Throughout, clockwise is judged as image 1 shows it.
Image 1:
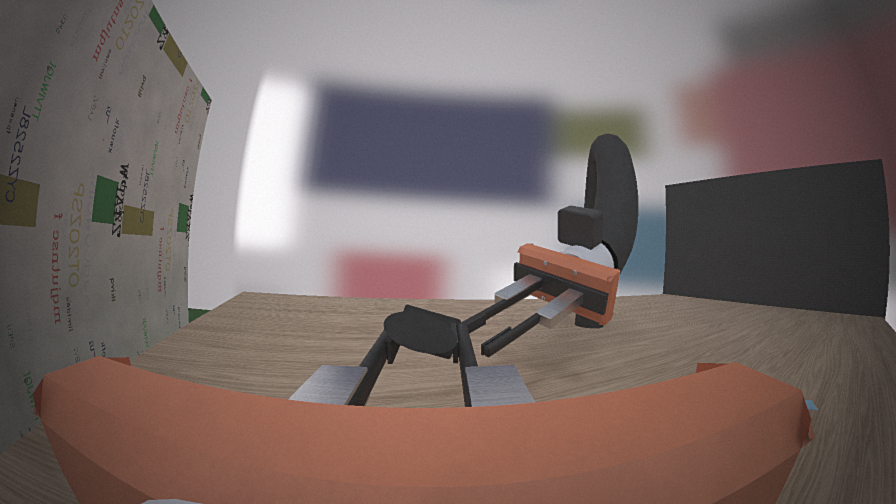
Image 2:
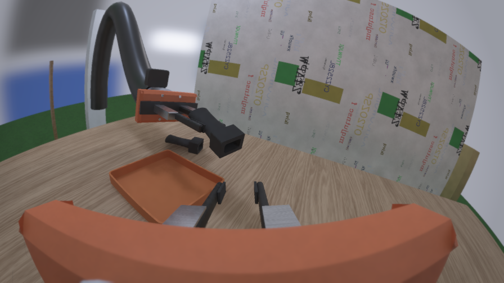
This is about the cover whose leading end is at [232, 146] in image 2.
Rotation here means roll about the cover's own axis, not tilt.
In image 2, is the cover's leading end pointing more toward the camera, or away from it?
toward
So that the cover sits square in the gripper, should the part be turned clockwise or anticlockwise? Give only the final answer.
anticlockwise
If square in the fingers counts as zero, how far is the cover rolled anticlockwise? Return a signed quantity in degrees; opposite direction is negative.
-17
